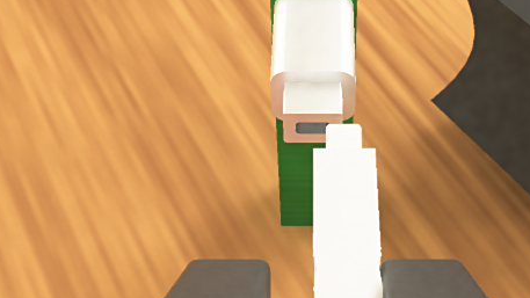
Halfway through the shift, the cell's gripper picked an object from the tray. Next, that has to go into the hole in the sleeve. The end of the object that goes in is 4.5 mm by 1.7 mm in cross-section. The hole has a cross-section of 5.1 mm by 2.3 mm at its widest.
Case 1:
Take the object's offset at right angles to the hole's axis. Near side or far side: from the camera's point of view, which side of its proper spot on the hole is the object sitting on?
Near side
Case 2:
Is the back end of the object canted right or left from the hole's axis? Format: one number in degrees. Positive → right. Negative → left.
0.1
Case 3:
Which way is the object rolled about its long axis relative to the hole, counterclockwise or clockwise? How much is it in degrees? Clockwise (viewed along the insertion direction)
0.0°
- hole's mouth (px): (312, 128)
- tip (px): (343, 128)
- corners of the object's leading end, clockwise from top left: (325, 123), (361, 123), (360, 133), (325, 133)
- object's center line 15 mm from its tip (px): (345, 216)
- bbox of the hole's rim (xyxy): [294, 122, 330, 134]
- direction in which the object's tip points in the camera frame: [0.00, -0.76, 0.65]
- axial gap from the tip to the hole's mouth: 10 mm
